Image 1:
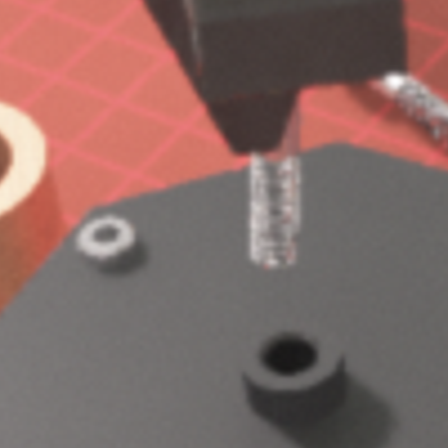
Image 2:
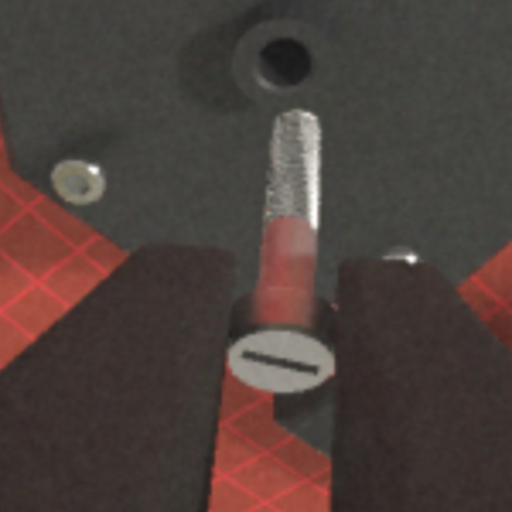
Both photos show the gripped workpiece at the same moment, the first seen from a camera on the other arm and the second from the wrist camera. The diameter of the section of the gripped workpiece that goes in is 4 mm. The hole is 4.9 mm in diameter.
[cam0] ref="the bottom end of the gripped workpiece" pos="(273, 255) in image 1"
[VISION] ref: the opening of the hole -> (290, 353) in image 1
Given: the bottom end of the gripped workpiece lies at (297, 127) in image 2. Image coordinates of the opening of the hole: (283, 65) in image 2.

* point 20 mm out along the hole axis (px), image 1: (259, 185)
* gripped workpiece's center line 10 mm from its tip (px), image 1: (276, 166)
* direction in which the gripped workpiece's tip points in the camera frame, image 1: [-0.13, 0.65, 0.75]
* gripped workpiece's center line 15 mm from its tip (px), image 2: (287, 262)
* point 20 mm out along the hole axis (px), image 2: (271, 190)
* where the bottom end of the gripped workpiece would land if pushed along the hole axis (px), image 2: (301, 67)
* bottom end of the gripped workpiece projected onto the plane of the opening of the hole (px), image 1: (288, 340)

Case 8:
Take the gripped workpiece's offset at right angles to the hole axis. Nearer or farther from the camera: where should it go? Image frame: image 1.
nearer

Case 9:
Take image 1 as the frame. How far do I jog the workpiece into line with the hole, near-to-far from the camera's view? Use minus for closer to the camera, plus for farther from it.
-1.6 mm

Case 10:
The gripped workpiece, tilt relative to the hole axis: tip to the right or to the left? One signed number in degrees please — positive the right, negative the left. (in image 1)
-9.4

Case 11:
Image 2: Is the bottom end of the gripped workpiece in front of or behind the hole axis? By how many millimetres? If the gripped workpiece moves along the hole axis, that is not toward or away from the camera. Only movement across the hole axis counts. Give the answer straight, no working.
0.1 mm behind

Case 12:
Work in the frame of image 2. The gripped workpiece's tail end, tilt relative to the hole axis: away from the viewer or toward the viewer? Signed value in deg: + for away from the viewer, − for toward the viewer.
9.4
